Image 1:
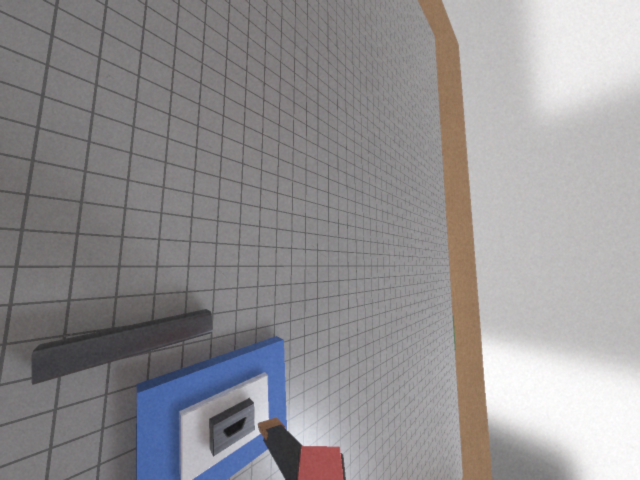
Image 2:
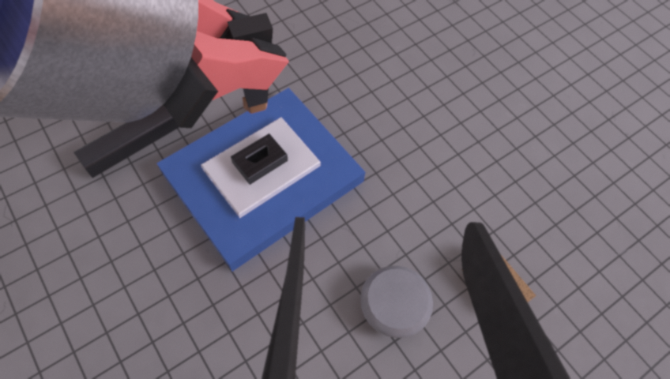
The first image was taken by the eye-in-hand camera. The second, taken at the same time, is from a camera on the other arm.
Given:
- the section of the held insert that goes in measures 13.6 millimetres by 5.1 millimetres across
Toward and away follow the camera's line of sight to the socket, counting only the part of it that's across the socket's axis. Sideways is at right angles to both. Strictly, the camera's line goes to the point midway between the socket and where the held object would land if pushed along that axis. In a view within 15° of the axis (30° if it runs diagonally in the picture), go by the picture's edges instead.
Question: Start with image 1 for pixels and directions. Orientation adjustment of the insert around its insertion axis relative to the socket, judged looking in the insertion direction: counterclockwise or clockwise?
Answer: counterclockwise
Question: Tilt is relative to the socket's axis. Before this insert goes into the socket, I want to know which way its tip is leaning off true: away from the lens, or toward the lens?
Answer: Toward the lens
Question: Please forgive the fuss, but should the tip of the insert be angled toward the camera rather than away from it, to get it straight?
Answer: No
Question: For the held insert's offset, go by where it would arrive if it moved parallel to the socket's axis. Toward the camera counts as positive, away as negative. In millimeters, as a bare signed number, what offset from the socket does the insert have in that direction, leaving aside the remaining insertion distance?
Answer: 5.4
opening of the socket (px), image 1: (235, 428)
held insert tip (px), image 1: (266, 424)
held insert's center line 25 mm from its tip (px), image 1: (291, 456)
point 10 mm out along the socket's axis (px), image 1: (241, 437)
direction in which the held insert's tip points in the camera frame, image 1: [-0.68, 0.00, 0.73]
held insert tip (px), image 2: (257, 108)
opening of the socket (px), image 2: (259, 155)
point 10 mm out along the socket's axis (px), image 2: (257, 145)
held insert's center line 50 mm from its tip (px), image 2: (252, 47)
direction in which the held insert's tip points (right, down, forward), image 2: [-0.10, 0.40, 0.91]
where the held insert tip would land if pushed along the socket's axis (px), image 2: (260, 134)
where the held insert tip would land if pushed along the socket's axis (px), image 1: (247, 403)
